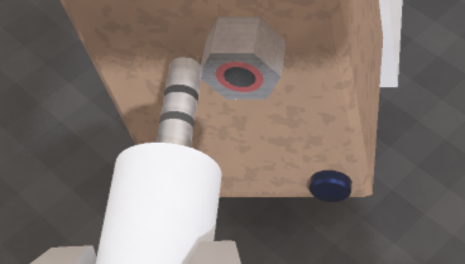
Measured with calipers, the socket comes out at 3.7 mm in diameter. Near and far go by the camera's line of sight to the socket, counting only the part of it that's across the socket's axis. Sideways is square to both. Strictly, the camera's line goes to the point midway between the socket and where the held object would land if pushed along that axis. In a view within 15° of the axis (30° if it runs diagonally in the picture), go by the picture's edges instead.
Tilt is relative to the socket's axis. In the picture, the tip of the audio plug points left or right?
left
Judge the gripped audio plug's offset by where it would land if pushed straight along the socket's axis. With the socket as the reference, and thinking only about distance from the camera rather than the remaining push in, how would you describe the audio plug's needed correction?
Further from the camera
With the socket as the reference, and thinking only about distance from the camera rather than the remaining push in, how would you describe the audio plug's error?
Closer to the camera than the target
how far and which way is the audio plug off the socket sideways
5.9 mm left
